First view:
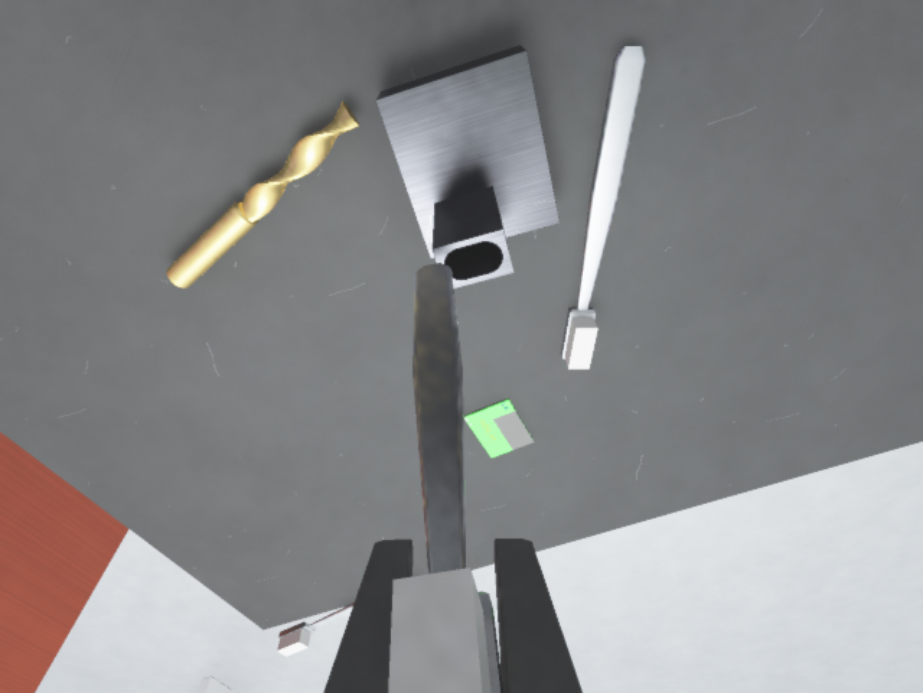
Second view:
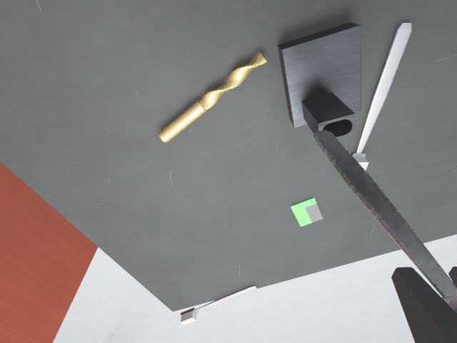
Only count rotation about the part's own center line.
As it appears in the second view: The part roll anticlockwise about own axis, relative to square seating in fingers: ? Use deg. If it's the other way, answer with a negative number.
10

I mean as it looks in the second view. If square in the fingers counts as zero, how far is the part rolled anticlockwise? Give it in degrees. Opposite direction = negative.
10

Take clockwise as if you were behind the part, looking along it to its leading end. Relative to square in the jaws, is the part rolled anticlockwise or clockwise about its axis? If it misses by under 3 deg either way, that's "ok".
anticlockwise

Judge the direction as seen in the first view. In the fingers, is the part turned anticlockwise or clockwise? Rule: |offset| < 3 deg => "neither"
anticlockwise

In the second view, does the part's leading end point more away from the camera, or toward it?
away
